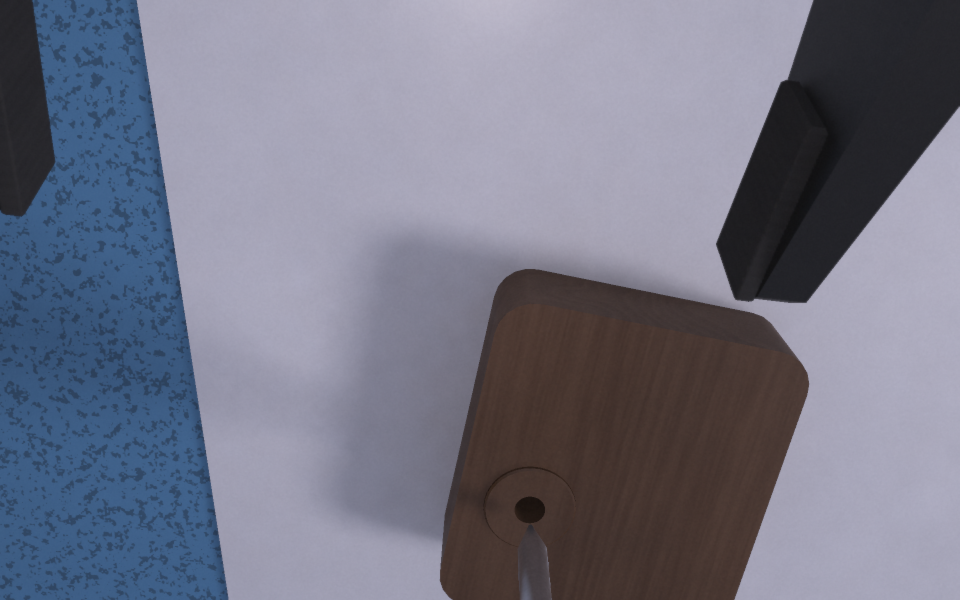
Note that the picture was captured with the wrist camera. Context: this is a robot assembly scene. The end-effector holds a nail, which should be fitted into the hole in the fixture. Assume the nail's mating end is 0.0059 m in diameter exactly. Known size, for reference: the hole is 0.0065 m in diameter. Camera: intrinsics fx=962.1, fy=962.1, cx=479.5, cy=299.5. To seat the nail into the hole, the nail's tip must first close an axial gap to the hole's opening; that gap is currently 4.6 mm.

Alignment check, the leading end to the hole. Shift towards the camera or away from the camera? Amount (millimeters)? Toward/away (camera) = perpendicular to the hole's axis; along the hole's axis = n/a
Towards, 1.0 mm

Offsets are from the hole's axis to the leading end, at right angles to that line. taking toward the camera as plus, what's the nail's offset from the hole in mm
-1.0 mm
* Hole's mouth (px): [529, 510]
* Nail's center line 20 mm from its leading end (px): [534, 585]
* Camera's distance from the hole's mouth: 20.9 cm
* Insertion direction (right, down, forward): [0.01, -0.34, 0.94]
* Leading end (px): [530, 526]
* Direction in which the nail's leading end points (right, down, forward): [0.01, -0.34, 0.94]
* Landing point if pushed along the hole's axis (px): [529, 514]
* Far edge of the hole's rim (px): [530, 523]

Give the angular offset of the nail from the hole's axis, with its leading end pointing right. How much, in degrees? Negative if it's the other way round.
0
